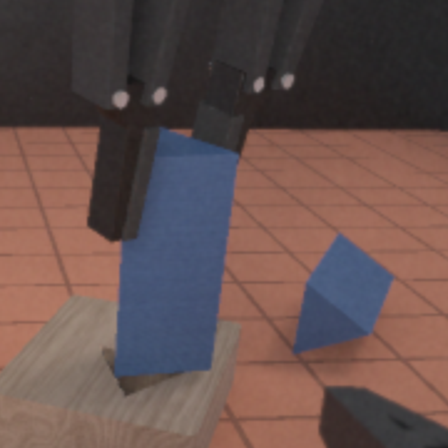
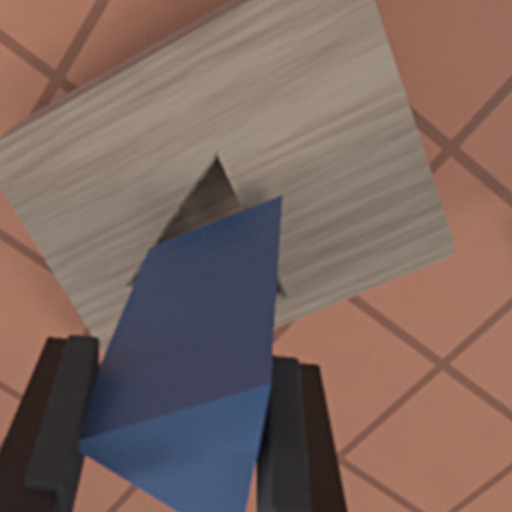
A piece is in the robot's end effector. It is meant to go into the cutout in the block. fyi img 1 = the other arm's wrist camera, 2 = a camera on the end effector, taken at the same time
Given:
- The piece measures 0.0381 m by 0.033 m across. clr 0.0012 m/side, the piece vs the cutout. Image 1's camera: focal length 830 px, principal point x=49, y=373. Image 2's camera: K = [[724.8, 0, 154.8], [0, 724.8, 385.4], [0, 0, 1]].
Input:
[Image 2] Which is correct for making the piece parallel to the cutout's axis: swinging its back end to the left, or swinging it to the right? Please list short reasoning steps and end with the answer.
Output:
Tip at x=229, y=258
50 mm back along its center line: x=210, y=357
If it were straight, that would be at x=229, y=349
The difference has a component of 18.9 px to the left
At about 4.76 px/mm, that's 18.9 / 4.76 = 4.0 mm
Its back end leans asin(4.0 / 50) = 5° that way, so its tip points to the right
So: Right

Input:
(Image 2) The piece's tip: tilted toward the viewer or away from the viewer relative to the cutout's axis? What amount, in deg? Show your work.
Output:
Tip at x=229, y=258
50 mm back along its center line: x=210, y=357
If it were straight, that would be at x=229, y=349
The difference has a component of 8.9 px away from the viewer
At about 4.13 px/mm, that's 8.9 / 4.13 = 2.2 mm
Its back end leans asin(2.2 / 50) = 3° that way, so its tip points toward the viewer
So: Toward, 3 degrees

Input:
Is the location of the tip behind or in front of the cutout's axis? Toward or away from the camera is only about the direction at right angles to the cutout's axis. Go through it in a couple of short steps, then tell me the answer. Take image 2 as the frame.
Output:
Image 2: tip at x=229, y=258, cutout at x=210, y=247
Image 1: tip at x=156, y=358, cutout at x=142, y=366
Let g be the gap along the axis, d the offset away from image 2's camera, and s the offset to the right in image 2
s ≈ 5.4 mm
In image 2 it looks 2.6 mm out along the axis: 0.36 g + 0.93 d - 0.03 s = 2.6
In image 1 it looks 3.8 mm out along the axis: 0.89 g - 0.29 d + 0.36 s = 3.8
Solving: g = 2.7 mm, d = 1.9 mm
So: Behind

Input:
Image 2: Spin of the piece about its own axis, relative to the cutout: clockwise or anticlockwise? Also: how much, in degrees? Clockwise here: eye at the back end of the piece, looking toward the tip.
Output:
Clockwise, 32 degrees
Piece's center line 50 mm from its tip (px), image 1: x=166, y=241
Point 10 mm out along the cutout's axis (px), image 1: x=144, y=343
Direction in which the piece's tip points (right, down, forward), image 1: [0.00, 0.84, 0.55]
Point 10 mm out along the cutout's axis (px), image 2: x=209, y=261
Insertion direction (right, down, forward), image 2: [0.09, -0.53, 0.84]
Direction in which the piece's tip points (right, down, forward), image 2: [0.16, -0.56, 0.81]
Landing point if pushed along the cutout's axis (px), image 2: x=229, y=254
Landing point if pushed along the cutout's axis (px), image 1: x=155, y=364

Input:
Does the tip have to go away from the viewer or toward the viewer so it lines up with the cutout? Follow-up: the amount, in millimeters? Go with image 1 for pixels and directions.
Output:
Toward, 3.0 mm

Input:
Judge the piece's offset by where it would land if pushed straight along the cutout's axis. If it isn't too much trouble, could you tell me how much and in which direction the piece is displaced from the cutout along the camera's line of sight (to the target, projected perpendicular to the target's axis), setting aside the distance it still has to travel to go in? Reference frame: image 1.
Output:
3.0 mm away from the camera
